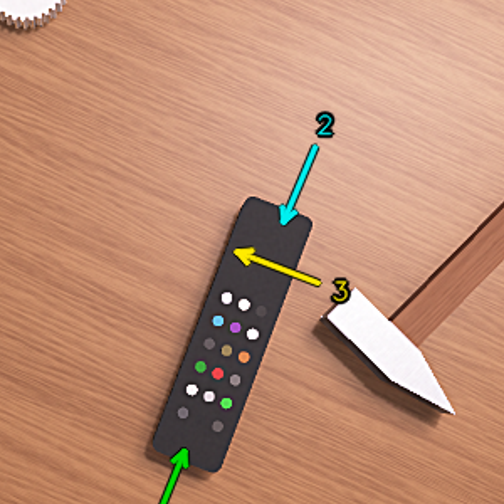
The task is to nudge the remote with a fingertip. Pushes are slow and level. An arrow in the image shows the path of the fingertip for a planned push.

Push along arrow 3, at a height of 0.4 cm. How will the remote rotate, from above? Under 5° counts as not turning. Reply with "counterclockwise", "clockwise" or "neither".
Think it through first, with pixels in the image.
The push goes from (318, 283) to (237, 251).
In the image, it goes mostly left.
The center of mass is at (231, 333).
The push's line passes above the center of mass.
Pushing left, above the center of mass, turns it counterclockwise.
Answer: counterclockwise
